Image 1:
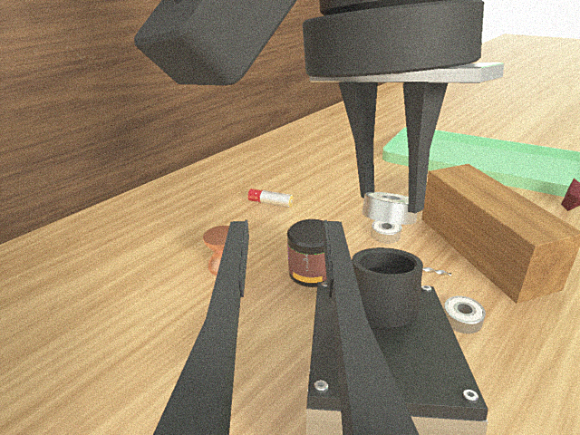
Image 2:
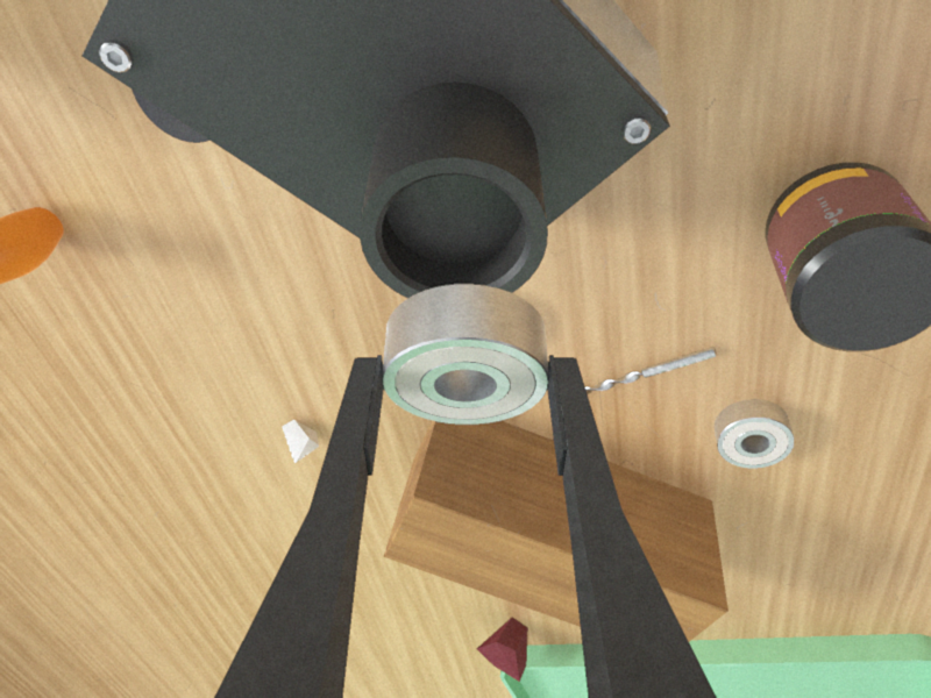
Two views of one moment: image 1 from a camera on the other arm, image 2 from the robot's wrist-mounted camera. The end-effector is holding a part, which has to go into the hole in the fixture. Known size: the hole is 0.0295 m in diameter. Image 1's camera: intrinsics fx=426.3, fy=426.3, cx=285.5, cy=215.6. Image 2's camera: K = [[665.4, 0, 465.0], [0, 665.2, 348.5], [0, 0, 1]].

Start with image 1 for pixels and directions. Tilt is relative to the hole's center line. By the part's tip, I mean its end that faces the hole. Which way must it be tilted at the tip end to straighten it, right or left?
right
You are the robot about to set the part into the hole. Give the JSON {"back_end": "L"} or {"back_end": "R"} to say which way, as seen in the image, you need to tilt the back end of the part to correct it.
{"back_end": "L"}
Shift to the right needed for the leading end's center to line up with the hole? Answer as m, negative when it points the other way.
0.0006
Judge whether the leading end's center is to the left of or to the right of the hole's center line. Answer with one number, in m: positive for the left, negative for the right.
0.0006
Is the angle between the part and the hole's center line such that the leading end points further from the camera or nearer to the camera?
nearer
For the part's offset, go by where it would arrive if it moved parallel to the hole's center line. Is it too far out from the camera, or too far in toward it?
Too far out from the camera, 3.2 mm.
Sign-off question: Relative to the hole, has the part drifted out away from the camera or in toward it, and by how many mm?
Out away from the camera, 3.2 mm
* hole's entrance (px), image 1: (386, 261)
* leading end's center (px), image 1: (388, 217)
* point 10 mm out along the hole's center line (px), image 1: (387, 244)
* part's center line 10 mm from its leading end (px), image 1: (391, 198)
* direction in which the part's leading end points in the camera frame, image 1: [-0.11, 0.96, 0.24]
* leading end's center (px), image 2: (465, 334)
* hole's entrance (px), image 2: (453, 241)
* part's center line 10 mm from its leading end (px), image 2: (465, 382)
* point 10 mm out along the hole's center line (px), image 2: (452, 273)
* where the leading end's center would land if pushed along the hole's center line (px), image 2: (466, 249)
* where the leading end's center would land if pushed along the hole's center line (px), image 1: (385, 258)
